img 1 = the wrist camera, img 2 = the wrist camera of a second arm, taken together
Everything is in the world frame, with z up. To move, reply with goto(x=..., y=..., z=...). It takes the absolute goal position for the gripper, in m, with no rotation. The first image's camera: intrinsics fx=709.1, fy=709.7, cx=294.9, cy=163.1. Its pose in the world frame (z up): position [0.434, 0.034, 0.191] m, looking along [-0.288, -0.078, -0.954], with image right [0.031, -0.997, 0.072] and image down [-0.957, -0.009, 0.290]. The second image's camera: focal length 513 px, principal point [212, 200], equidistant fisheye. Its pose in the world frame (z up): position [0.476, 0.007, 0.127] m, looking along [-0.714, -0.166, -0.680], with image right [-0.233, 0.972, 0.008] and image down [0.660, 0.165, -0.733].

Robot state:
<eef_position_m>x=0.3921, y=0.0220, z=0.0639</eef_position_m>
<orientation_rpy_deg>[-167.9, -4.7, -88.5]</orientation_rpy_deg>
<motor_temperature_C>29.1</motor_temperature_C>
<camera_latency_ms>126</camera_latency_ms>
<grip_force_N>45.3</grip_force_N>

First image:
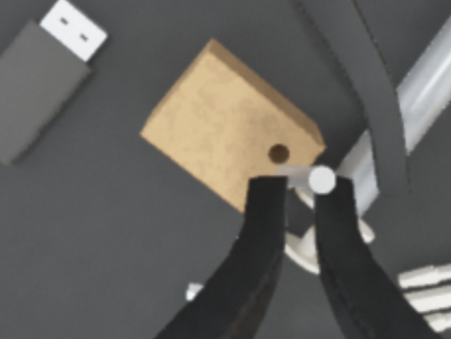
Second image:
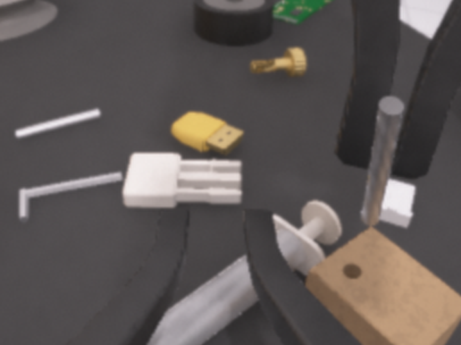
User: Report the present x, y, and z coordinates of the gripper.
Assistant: x=0.3921, y=0.0220, z=0.0639
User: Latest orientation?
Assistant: [-167.9, -4.7, -88.5]
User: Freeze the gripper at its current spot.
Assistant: goto(x=0.3921, y=0.0220, z=0.0639)
